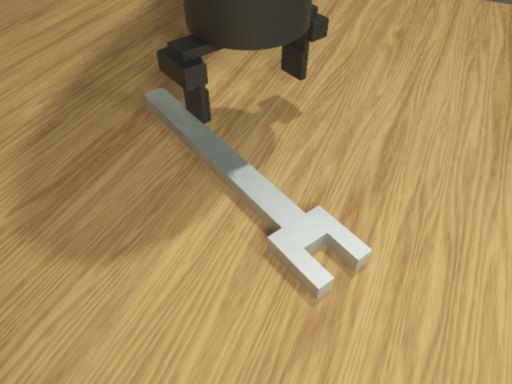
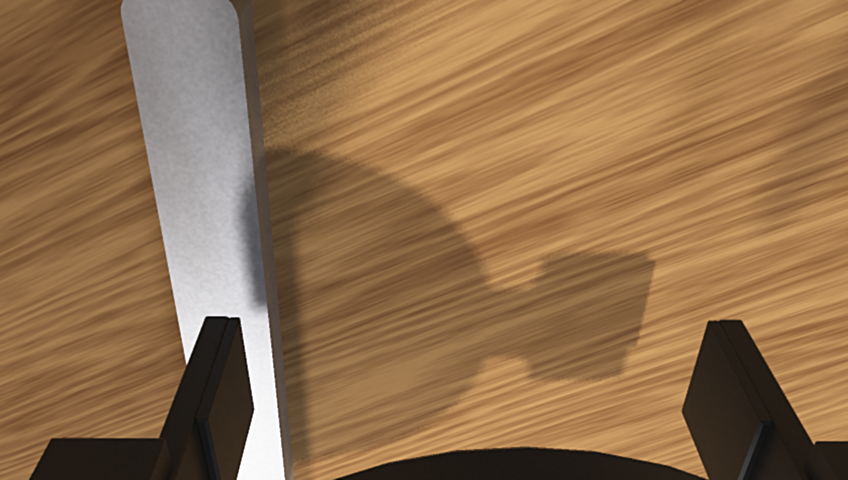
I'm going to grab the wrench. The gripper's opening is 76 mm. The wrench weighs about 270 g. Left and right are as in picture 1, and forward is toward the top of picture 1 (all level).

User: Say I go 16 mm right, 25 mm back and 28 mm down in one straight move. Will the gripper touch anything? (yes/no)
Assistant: yes
